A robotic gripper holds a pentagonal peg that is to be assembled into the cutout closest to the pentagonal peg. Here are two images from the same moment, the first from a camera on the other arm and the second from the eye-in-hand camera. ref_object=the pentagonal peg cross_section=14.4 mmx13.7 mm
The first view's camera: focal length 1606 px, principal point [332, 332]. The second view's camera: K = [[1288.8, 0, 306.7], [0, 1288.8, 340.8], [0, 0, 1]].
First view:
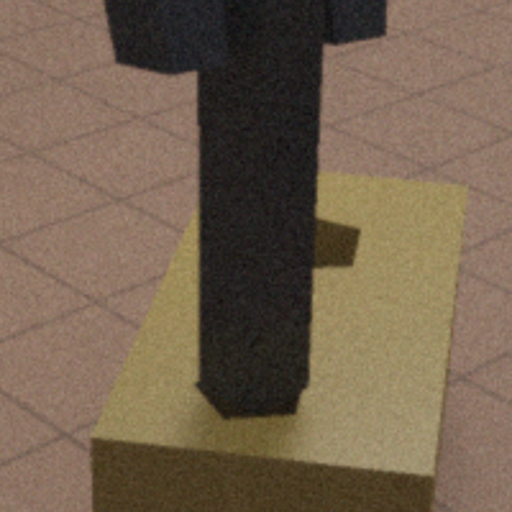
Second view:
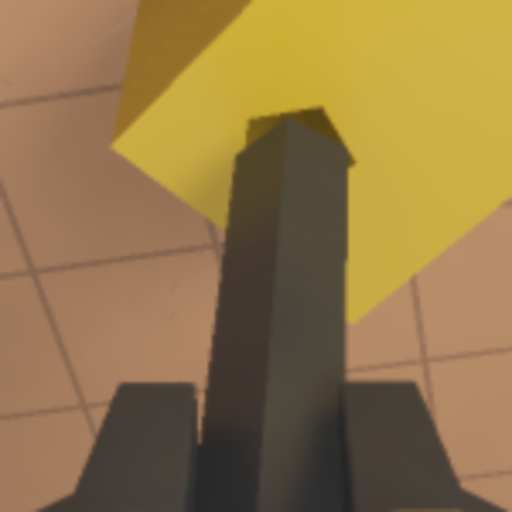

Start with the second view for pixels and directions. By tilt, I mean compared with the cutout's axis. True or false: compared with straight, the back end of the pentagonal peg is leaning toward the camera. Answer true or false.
false
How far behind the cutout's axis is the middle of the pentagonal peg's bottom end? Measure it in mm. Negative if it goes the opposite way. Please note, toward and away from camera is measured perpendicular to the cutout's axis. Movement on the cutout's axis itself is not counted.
0.3
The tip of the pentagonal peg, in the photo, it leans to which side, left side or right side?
right
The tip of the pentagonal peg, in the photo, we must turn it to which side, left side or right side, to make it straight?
left
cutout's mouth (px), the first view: [252, 390]
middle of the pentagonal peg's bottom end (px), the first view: [253, 378]
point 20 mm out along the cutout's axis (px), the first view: [256, 257]
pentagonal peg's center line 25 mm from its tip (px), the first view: [256, 213]
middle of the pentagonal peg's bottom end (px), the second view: [293, 167]
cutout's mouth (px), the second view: [294, 156]
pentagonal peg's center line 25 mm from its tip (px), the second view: [284, 296]
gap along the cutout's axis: 2.1 mm
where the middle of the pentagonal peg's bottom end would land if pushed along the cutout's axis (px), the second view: [293, 158]
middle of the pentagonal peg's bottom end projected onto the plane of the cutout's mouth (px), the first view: [252, 391]
